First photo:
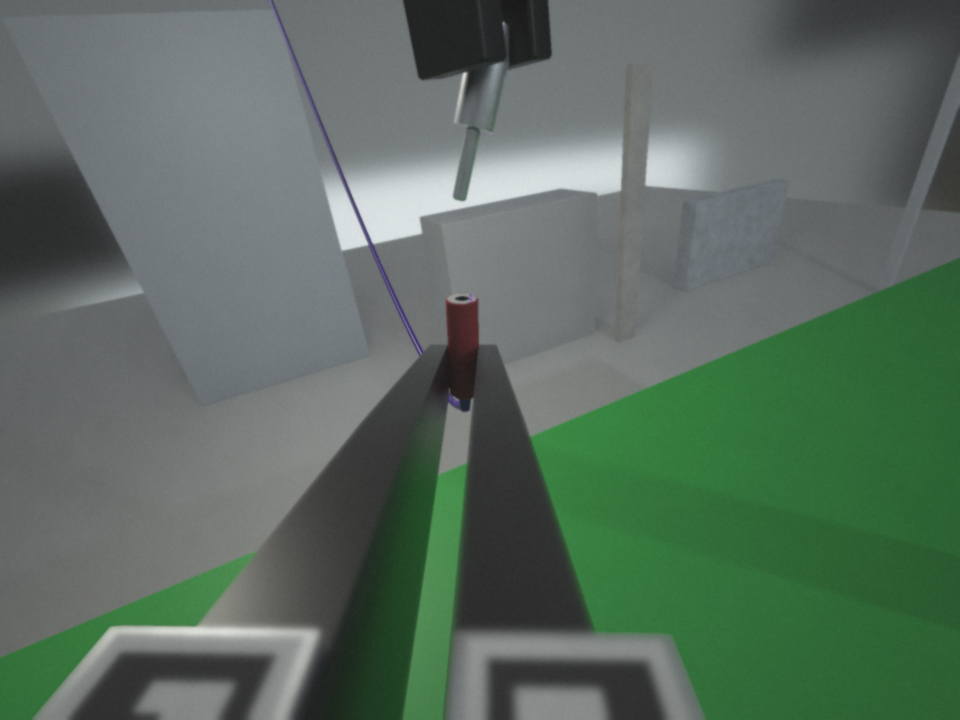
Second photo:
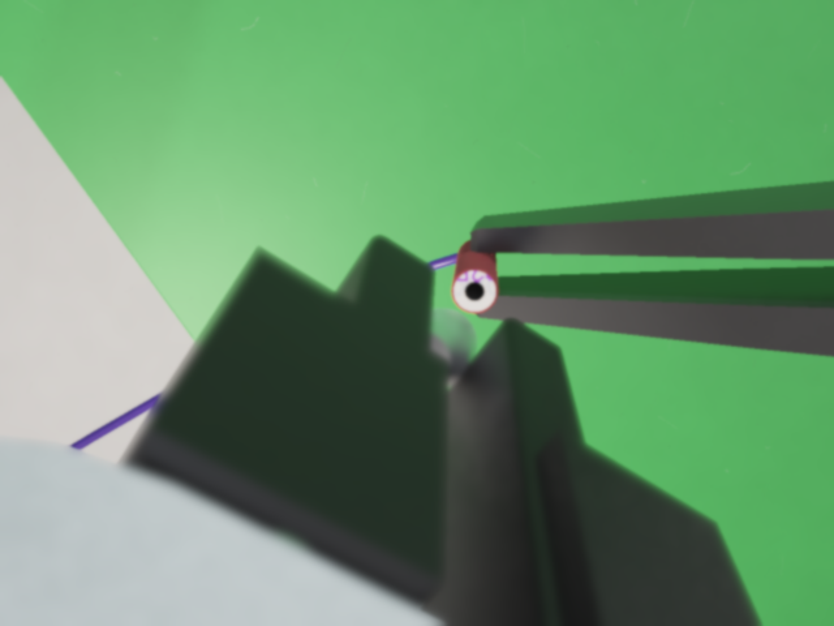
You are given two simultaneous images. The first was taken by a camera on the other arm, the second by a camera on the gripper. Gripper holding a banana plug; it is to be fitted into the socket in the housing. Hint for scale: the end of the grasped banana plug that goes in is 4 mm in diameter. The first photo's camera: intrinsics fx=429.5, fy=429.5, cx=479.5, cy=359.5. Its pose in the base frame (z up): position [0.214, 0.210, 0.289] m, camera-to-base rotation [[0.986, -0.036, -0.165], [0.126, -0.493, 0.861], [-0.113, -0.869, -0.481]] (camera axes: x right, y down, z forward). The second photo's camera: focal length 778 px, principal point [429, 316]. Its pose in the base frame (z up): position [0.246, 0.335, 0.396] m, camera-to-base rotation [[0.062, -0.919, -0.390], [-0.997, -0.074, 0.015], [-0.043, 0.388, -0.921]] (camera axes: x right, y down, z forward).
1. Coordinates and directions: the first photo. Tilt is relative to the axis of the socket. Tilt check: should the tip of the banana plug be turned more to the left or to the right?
right
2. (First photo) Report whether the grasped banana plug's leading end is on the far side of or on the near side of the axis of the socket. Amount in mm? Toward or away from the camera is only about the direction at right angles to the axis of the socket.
far side, 3.1 mm
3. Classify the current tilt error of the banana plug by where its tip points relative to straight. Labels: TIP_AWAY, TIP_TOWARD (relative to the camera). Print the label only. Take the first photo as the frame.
TIP_TOWARD
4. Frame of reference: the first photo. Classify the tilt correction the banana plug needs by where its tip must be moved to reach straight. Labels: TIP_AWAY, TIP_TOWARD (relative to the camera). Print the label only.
TIP_AWAY
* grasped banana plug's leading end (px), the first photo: [458, 200]
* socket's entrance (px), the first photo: [461, 298]
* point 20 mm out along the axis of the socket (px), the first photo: [459, 229]
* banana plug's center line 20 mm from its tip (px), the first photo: [475, 119]
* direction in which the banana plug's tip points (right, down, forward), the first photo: [-0.23, 0.88, 0.41]
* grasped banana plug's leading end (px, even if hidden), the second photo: [454, 333]
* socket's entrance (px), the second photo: [474, 291]
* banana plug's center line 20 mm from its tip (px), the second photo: [441, 343]
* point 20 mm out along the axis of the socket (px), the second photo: [472, 319]
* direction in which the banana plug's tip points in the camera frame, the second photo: [0.13, -0.05, 0.99]
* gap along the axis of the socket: 27.3 mm
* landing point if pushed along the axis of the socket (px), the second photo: [459, 292]
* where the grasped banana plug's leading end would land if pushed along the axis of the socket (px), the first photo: [461, 295]
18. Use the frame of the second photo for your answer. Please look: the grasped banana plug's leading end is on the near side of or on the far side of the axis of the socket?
far side
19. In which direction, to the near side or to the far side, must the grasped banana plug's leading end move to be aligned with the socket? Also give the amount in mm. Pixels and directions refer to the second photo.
near side, 0.6 mm
